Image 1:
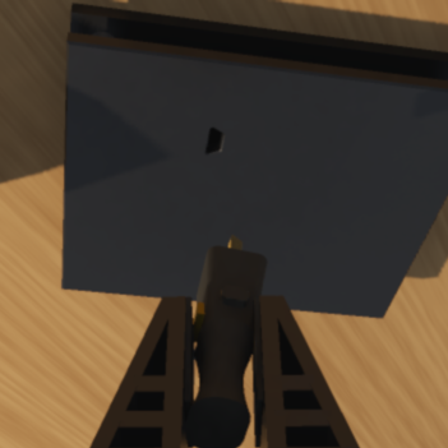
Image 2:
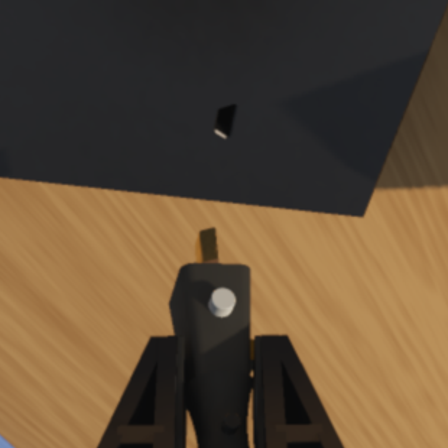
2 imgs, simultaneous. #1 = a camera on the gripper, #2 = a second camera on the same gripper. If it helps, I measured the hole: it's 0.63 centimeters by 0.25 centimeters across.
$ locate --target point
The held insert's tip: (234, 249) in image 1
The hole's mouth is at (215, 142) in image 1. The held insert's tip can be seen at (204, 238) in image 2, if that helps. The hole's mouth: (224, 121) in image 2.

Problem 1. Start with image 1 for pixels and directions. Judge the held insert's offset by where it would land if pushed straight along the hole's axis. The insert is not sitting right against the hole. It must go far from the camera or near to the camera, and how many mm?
Near to the camera, by 1 mm.

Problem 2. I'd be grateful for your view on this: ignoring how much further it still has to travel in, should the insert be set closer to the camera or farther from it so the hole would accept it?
closer

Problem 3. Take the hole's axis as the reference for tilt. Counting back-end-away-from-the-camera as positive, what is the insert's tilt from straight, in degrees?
-10.8 degrees

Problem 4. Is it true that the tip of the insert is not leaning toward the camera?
Yes

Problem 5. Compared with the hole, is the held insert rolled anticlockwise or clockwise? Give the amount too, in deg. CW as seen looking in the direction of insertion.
clockwise, 1.6°

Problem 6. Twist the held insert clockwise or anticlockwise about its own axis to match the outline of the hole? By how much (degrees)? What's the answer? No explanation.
anticlockwise, 1.6°

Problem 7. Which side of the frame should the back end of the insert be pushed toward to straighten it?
Right

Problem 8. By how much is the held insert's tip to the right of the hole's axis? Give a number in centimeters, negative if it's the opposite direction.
0.3
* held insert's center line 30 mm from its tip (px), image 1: (221, 383)
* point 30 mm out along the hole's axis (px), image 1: (215, 272)
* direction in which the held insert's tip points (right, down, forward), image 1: [0.08, -0.71, 0.70]
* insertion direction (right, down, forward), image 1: [0.00, -0.83, 0.56]
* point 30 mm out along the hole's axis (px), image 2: (227, 271)
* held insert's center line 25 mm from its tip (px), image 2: (219, 404)
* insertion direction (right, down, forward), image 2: [0.00, -0.83, 0.56]
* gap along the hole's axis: 2.5 cm
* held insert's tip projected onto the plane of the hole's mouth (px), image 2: (204, 118)
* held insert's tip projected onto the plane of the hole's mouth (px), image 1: (232, 144)

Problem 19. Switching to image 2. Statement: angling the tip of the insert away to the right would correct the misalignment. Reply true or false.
true

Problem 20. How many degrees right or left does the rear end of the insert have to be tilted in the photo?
4.4° left.

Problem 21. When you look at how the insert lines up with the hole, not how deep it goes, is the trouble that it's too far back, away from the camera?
No

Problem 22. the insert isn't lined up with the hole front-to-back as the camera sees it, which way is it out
forward, toward the camera
